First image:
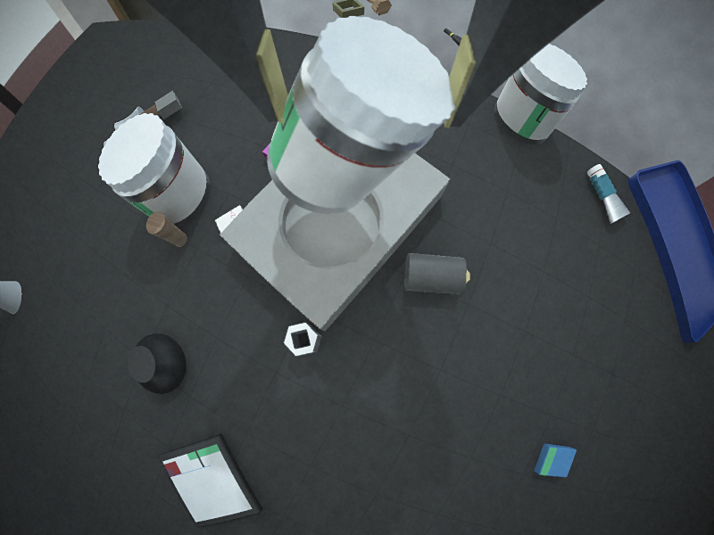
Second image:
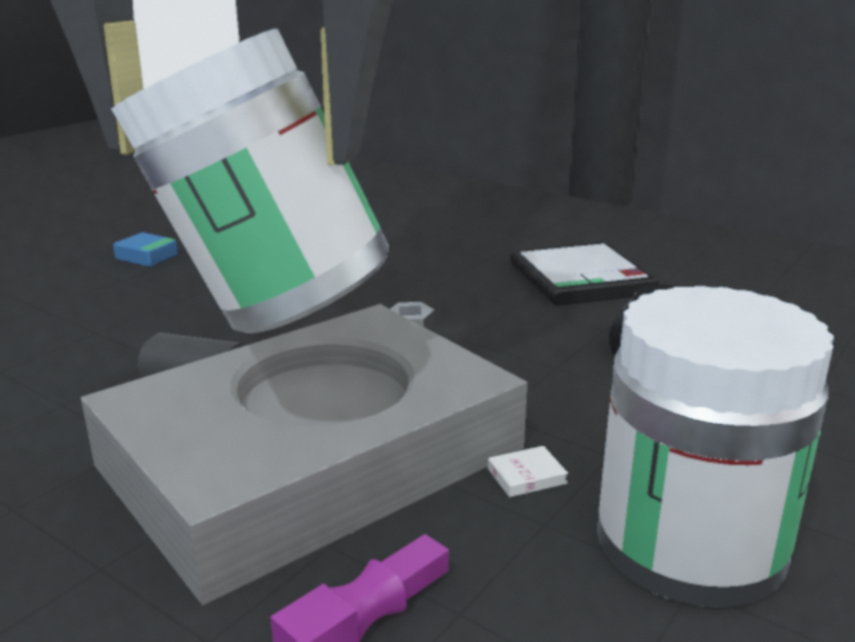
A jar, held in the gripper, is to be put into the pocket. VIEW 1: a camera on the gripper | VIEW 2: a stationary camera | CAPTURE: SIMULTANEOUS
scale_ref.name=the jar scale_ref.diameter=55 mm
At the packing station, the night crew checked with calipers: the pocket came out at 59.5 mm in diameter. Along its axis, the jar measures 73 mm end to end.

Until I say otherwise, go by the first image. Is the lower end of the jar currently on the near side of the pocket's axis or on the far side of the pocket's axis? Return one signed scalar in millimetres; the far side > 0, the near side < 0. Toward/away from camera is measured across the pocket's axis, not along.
13.0
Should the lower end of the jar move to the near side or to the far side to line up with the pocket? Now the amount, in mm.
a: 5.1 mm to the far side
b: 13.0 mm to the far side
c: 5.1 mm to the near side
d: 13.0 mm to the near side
d
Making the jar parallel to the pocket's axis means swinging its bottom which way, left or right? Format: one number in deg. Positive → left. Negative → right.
-24.4
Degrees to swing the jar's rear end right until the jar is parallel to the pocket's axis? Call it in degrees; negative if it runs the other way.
-24.4
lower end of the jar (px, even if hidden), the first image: [320, 165]
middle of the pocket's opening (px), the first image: [330, 216]
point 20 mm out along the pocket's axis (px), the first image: [327, 202]
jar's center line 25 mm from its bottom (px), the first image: [338, 138]
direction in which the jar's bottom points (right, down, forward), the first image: [-0.42, 0.22, 0.88]
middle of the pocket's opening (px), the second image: [323, 377]
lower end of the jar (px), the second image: [313, 290]
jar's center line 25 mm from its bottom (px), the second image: [275, 219]
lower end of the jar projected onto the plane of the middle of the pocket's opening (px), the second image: [319, 395]
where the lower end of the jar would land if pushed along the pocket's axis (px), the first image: [326, 197]
